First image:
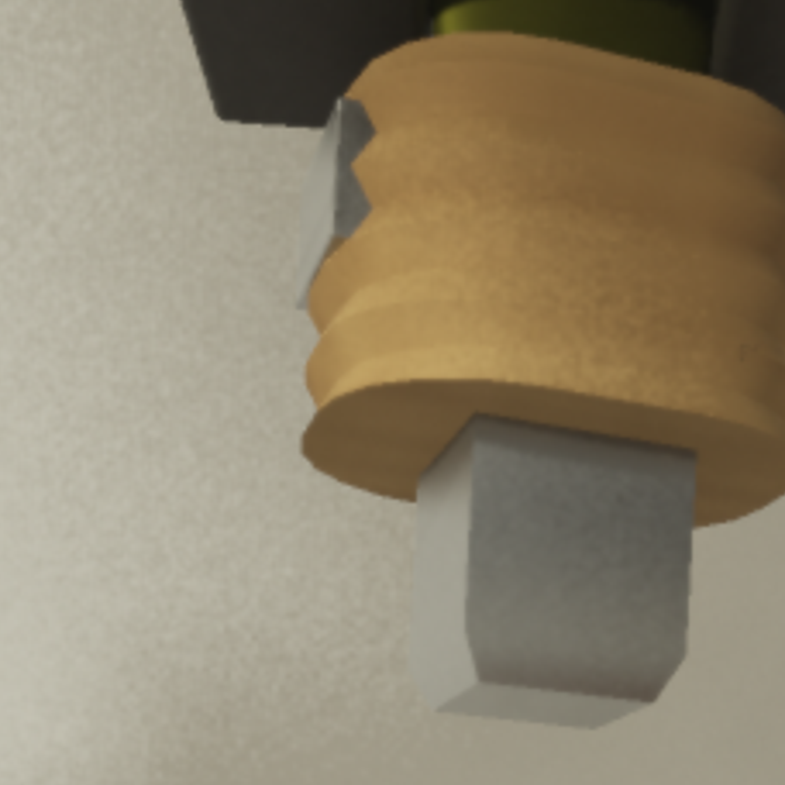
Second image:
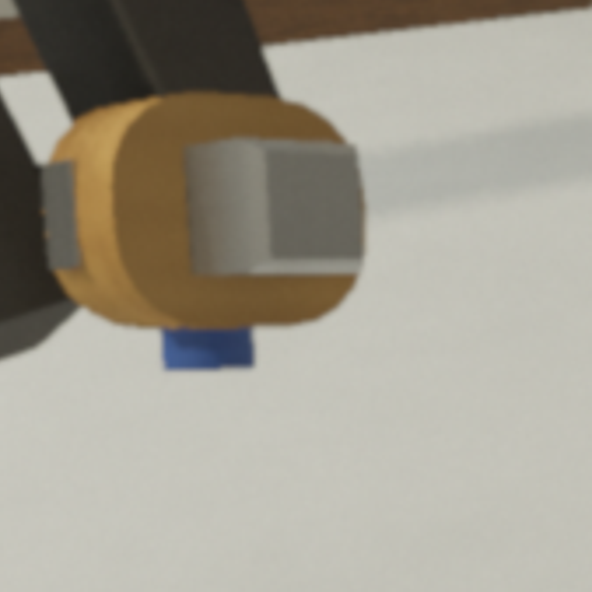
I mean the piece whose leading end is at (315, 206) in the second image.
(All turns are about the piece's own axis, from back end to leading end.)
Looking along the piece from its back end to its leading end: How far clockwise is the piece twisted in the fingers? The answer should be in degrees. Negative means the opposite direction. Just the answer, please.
-16.9

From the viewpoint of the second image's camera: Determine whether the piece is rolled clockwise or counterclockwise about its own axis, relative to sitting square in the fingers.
Clockwise

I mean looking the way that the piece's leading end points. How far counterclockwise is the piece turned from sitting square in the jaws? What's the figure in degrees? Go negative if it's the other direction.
16.9
